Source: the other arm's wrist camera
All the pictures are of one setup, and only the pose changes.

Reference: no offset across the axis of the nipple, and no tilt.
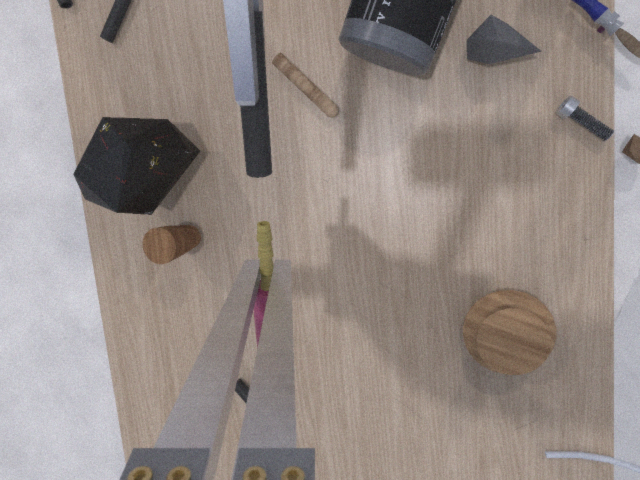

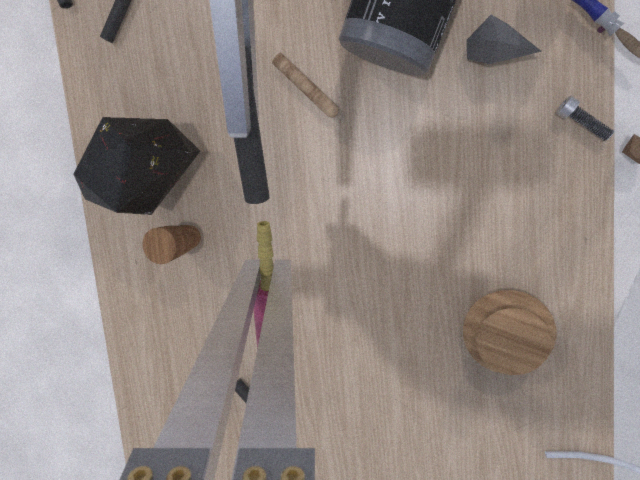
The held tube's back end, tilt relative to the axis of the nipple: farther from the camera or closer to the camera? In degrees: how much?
1° farther

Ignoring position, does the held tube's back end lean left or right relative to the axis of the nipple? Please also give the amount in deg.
4° left

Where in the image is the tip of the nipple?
[263, 223]

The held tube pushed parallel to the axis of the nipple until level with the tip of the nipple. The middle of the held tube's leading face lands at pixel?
[259, 223]

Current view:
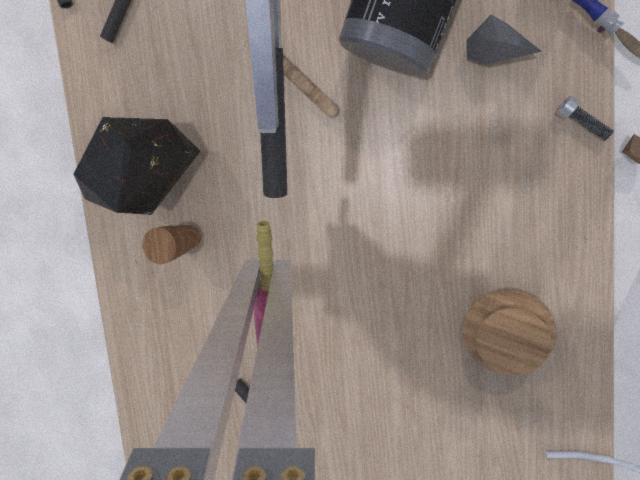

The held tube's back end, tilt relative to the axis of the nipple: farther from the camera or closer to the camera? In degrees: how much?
6° farther

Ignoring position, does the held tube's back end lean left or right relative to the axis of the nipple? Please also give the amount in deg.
1° right

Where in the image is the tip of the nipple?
[263, 223]

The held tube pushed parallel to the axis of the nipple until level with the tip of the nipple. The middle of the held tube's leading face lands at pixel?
[276, 215]

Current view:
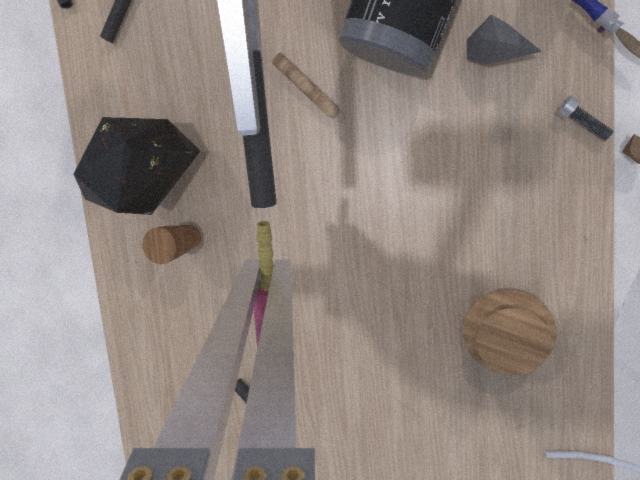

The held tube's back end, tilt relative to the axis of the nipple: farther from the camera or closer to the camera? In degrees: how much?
11° farther

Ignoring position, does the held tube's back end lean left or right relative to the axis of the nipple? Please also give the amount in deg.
2° left

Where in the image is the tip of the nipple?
[263, 223]

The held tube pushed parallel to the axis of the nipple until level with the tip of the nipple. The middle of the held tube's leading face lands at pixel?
[265, 227]

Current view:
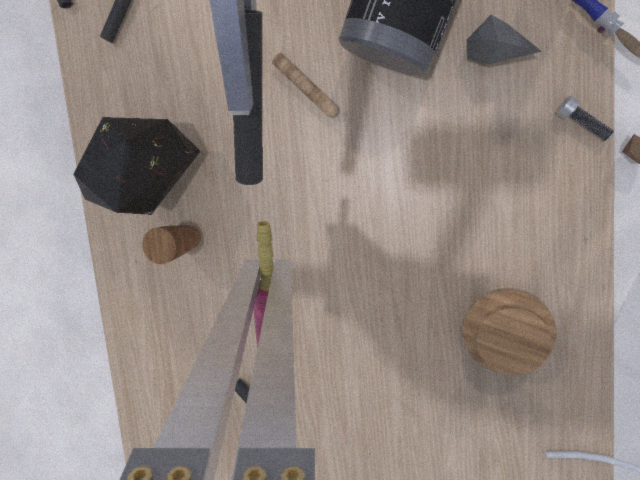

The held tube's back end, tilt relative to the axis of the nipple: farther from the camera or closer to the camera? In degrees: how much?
5° closer

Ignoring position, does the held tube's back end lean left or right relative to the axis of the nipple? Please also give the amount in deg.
4° right

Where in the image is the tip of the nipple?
[263, 223]

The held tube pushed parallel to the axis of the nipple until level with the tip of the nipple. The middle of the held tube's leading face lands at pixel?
[254, 233]

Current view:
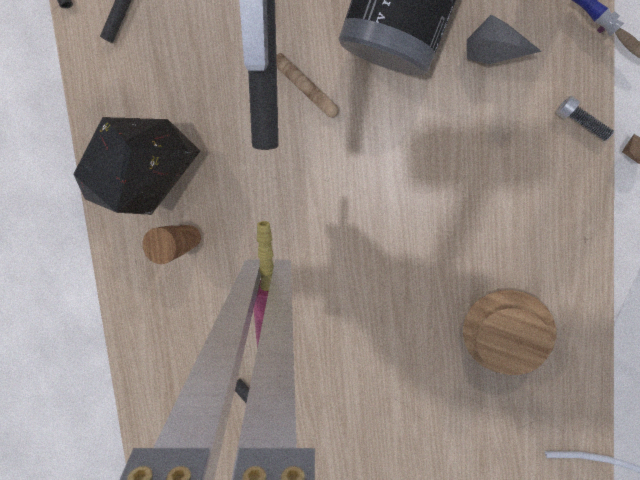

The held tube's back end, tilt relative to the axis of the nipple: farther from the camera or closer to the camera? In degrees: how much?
2° farther

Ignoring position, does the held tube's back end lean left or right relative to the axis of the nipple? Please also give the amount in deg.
2° right

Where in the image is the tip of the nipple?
[263, 223]

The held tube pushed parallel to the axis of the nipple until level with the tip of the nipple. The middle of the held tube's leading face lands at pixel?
[270, 223]

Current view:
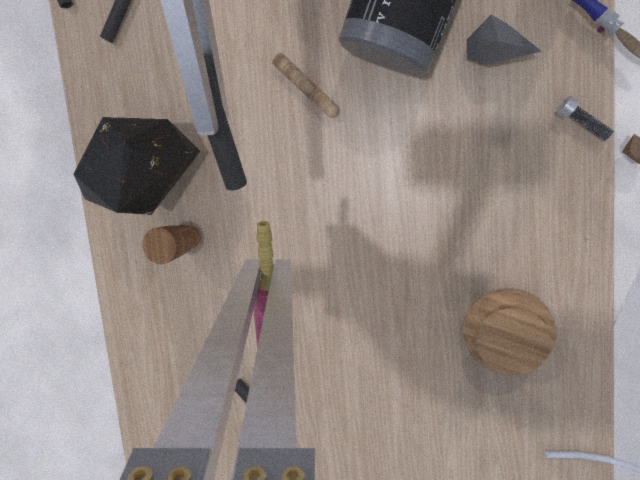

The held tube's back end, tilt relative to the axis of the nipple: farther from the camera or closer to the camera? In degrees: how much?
4° closer

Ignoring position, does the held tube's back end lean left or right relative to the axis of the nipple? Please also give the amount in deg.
11° left

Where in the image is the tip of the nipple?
[263, 223]

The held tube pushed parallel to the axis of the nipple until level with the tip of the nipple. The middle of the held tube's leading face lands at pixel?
[238, 198]

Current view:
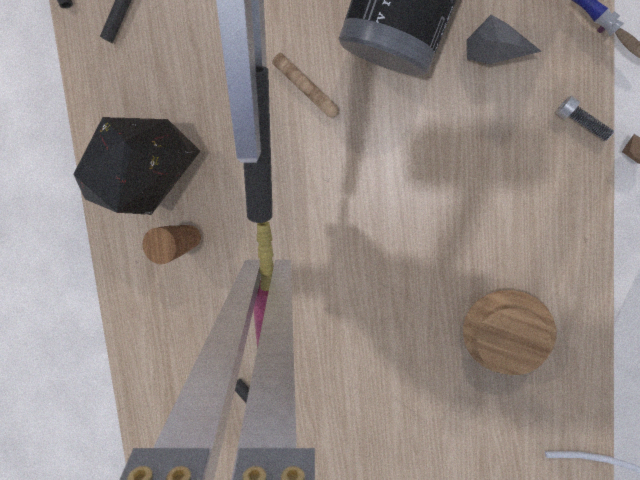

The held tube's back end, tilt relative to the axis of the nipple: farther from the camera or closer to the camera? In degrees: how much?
8° closer

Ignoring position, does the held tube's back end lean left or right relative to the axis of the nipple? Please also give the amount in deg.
1° right

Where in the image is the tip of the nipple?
[263, 223]

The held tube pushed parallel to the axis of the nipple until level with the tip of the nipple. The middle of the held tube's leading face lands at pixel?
[261, 230]
